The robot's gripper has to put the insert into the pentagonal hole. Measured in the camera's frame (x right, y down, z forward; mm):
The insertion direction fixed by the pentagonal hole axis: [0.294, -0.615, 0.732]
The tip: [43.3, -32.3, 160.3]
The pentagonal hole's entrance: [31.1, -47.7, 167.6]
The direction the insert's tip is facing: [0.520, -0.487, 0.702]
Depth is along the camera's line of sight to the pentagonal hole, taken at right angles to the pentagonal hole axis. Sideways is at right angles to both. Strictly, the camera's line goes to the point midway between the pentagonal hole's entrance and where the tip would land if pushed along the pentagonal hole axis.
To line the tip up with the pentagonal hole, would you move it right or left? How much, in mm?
17 mm left
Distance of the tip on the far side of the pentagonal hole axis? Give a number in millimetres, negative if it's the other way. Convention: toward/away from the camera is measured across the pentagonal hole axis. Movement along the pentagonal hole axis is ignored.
5
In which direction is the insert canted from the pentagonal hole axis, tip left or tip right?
Right
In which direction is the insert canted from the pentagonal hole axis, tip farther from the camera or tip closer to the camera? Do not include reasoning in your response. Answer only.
Farther
